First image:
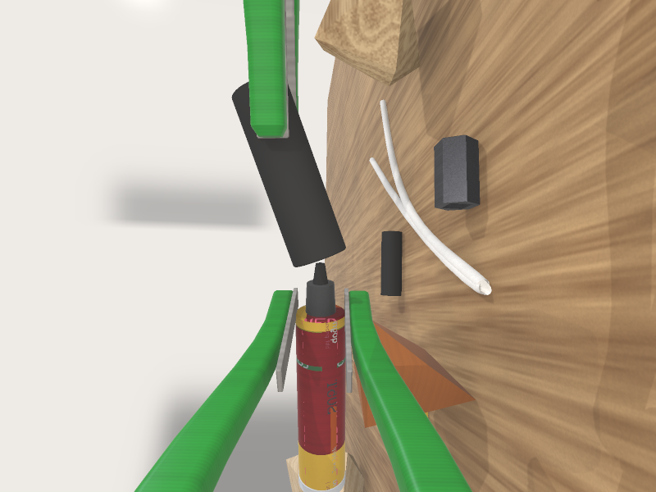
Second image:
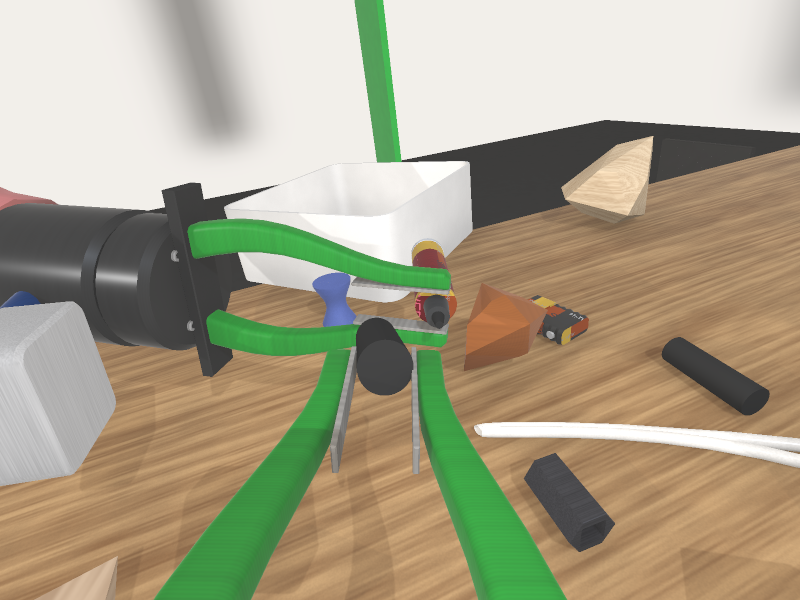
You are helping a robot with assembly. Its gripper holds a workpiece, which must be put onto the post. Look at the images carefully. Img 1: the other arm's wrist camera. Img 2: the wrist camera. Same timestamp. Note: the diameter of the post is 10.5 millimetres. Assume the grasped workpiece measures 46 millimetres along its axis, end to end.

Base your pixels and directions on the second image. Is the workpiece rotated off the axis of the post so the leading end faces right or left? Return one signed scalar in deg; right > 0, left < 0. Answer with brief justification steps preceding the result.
Leading end at x=376, y=337
30 mm back along its center line: x=381, y=354
If it were straight, that would be at x=371, y=386
The difference has a component of 11.9 px right
At about 3.3 px/mm, that's 11.9 / 3.3 = 3.6 mm
Its rear end leans asin(3.6 / 30) = 7° that way, so its leading end points left
=> -7

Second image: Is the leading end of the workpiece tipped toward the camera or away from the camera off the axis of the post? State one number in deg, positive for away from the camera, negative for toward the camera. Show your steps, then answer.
Leading end at x=376, y=337
30 mm back along its center line: x=381, y=354
If it were straight, that would be at x=371, y=386
The difference has a component of 27.8 px toward the camera
At about 2.78 px/mm, that's 27.8 / 2.78 = 10.0 mm
Its rear end leans asin(10.0 / 30) = 19° that way, so its leading end points away from the camera
=> +19

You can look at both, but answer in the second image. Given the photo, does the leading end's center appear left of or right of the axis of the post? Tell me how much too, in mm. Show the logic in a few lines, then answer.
Leading end at x=376, y=337, post at x=439, y=325
Gap along the axis ≈ 7.6 mm
Pushed straight on, it lands at x=377, y=327
Its miss has a component of 62.2 px left
Scale that way ≈ 2.61 px/mm
Offset = 62.2 / 2.61 = 23.8 mm
=> left, 23.8 mm
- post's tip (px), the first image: x=320, y=263
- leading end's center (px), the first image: x=320, y=257
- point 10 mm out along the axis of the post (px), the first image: x=320, y=234
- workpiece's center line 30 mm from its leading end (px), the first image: x=281, y=150
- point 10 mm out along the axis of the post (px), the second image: x=441, y=338
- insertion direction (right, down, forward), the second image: [0.00, -0.42, 0.91]
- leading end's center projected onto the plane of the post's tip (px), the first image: x=320, y=284
